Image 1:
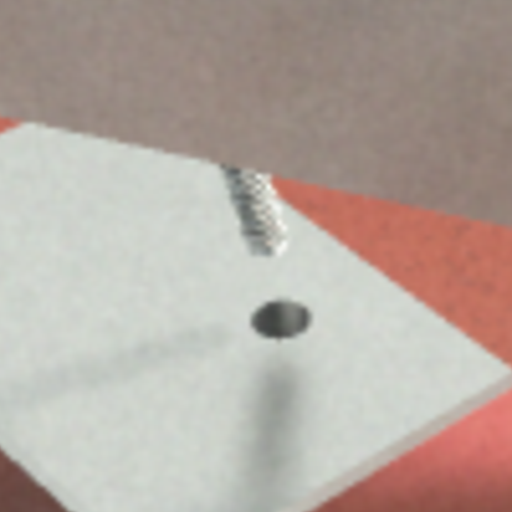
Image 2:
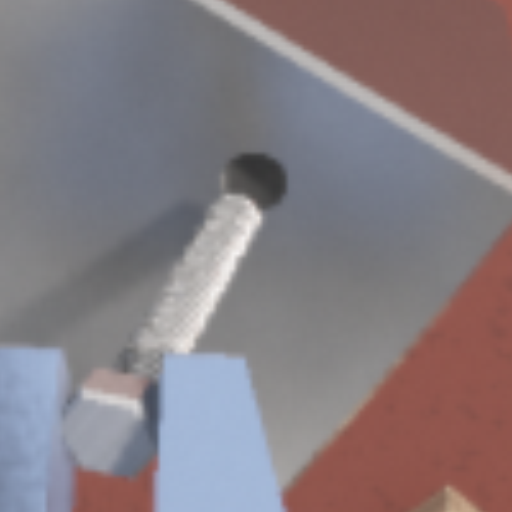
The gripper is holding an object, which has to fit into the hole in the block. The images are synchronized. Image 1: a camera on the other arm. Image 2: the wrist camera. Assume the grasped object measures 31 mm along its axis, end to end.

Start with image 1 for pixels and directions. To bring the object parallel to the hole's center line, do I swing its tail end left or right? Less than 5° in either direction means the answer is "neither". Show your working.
Tip at (267, 246)
10 mm back along its center line: (237, 152)
If it were straight, that would be at (258, 154)
The difference has a component of 19.9 px left
At about 11.84 px/mm, that's 19.9 / 11.84 = 1.7 mm
Its tail end leans asin(1.7 / 10) = 10° that way, so its tip points right
Final answer: right
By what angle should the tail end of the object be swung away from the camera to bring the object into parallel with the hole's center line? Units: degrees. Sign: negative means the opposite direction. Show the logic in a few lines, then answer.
If it were straight, the object would be seen about 52° from end-on
It's seen about 57° from end-on
Its tail end leans 57 - 52 = 5° away from the camera, so its tip points toward the camera
Final answer: -5
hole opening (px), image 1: (280, 319)
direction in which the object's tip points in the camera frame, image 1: [0.16, 0.74, 0.65]
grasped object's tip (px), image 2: (236, 215)
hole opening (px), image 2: (253, 182)
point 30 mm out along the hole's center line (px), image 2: (225, 387)
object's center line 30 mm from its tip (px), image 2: (111, 428)
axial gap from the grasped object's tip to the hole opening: 7.5 mm
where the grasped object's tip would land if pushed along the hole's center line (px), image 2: (242, 172)
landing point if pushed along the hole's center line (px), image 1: (274, 311)
